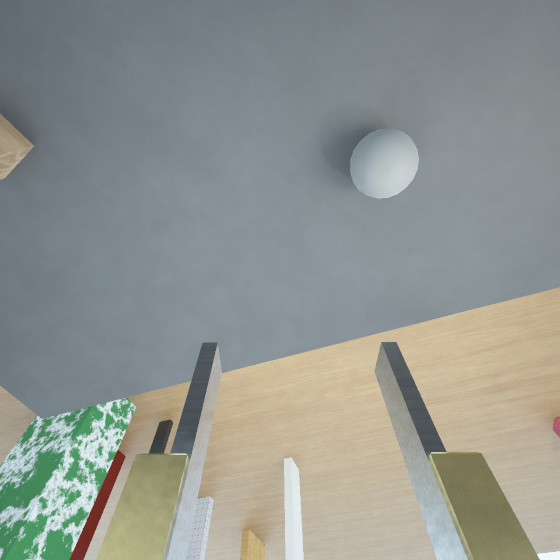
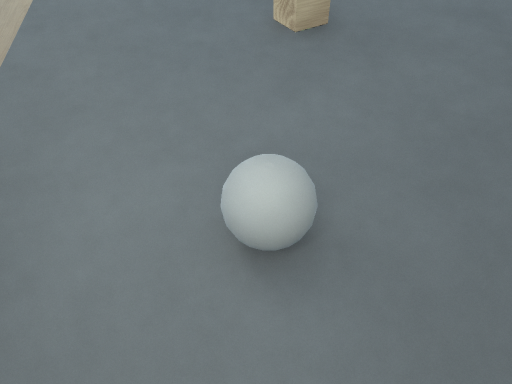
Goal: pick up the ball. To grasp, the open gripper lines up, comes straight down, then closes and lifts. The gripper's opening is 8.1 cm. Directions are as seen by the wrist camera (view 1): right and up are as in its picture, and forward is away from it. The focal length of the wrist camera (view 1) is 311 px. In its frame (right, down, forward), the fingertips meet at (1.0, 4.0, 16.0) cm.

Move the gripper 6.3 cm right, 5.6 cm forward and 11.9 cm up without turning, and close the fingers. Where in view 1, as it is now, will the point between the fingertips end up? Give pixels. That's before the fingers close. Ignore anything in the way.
(384, 165)

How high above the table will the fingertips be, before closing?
2.4 cm

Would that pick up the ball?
Yes
